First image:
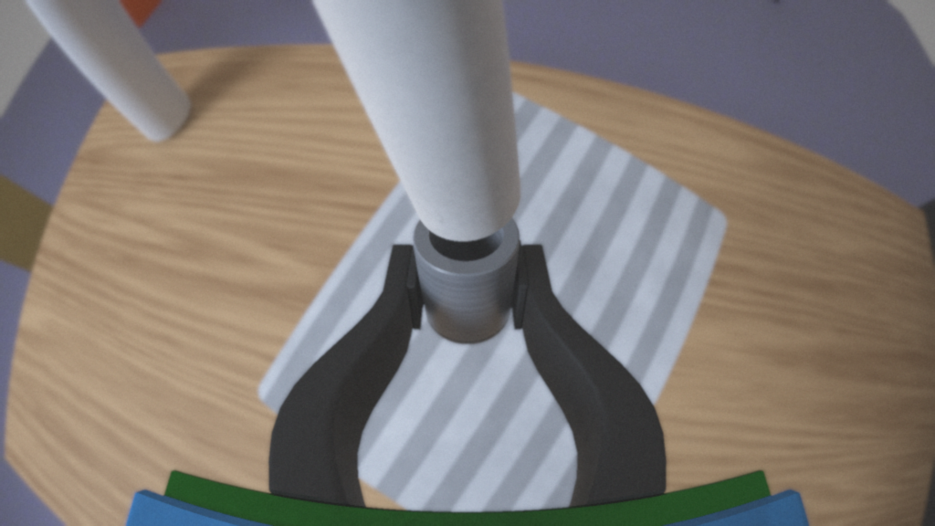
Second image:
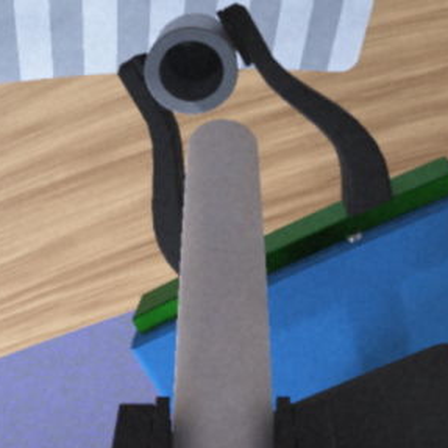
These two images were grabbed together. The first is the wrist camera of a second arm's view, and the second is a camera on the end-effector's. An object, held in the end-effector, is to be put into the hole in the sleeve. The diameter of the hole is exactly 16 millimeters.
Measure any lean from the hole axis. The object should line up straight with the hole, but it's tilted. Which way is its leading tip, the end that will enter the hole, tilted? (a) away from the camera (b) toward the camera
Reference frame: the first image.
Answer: a

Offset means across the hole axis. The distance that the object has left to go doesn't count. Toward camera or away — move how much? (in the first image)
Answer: 15 mm away from the camera.

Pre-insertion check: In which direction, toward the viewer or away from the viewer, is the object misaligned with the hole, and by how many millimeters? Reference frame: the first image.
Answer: Toward the viewer, 15 mm

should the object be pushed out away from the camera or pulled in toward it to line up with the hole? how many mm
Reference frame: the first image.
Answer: pushed out away from the camera, 15 mm

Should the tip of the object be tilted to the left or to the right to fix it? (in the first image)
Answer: The tip should be tilted to the left.

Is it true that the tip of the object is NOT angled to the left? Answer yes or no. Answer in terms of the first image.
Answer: yes
